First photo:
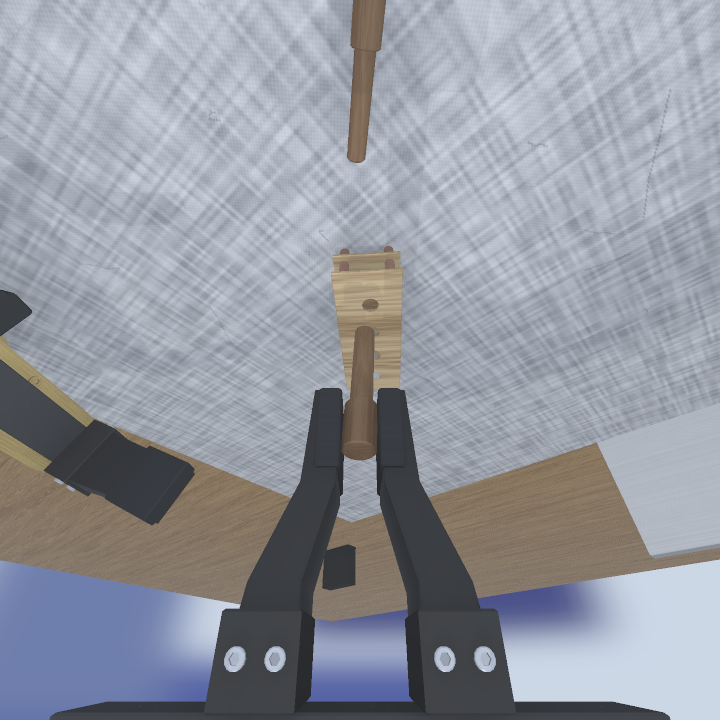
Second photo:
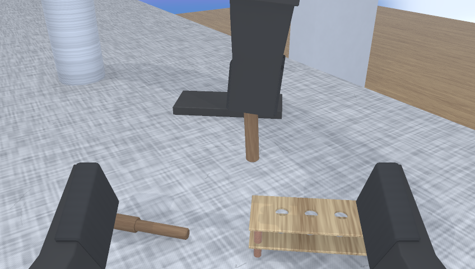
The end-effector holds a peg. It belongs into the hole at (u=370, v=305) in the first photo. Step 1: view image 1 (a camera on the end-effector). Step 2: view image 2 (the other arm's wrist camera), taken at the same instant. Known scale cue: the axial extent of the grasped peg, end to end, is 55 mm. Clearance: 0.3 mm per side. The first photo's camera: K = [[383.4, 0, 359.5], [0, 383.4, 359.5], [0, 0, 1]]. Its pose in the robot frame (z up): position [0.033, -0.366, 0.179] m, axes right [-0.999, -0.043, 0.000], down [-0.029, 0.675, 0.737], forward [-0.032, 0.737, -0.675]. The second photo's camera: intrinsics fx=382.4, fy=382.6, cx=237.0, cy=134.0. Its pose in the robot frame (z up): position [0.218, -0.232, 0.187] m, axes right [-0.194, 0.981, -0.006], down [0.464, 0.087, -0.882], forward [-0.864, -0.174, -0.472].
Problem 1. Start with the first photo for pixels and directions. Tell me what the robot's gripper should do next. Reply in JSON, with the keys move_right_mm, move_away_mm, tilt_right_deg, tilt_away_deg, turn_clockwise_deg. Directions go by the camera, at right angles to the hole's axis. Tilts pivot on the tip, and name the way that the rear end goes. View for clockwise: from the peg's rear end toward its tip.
{"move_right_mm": 2.7, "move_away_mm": 19.3, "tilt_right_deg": 2, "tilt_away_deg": 2, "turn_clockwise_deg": 0}
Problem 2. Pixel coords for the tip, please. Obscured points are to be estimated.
[364, 331]
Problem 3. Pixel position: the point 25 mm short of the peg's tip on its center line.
[362, 378]
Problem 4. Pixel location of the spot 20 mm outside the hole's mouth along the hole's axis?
[371, 332]
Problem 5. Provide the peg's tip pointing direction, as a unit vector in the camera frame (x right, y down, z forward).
[0.04, -0.71, 0.70]
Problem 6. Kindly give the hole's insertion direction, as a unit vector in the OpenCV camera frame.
[0.00, -0.74, 0.68]
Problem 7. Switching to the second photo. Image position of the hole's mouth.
[282, 211]
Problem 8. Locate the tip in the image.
[252, 159]
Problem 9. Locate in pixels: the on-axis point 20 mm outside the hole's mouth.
[283, 186]
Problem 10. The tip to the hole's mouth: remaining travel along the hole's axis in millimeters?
40 mm
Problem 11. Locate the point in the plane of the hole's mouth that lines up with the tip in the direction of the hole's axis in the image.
[251, 212]
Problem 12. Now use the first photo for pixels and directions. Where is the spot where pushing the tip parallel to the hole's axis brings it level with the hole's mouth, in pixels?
[364, 273]
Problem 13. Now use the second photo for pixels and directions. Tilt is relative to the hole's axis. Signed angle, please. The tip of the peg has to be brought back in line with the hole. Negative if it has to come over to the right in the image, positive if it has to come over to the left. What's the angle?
2.5°
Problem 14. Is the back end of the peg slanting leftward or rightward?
It slants leftward.
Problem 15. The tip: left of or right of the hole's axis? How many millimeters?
19 mm left
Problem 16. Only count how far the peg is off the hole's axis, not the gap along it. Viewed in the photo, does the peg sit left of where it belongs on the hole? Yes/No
Yes
